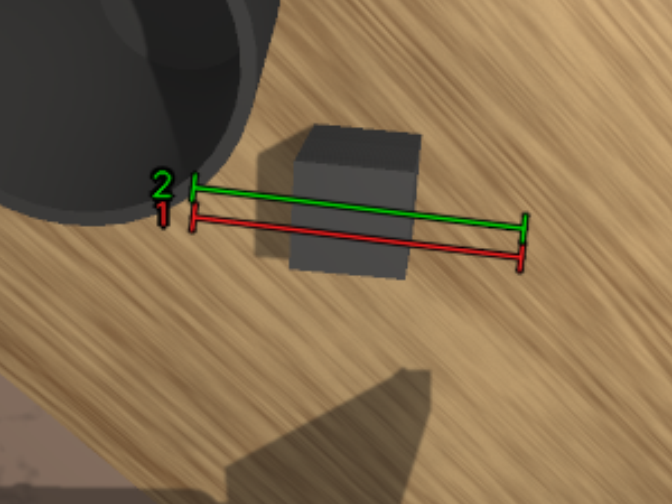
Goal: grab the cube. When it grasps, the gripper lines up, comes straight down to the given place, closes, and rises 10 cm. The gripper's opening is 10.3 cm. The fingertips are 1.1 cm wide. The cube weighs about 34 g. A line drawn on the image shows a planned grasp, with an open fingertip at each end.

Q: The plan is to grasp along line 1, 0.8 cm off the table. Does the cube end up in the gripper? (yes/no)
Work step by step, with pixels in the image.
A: Open fingertips: (193, 217) and (521, 257)
Way in: clear.
The fingers overlap it by 2.6 cm from their tips.
Width at the pads: 3.3 cm
Once gripped, the pads press on it head-on.
Weight: about 34 g
Center of mass: (358, 198), 1.6 cm horizontally from the middle of where it's gripped
The pads can hold that.
Answer: yes
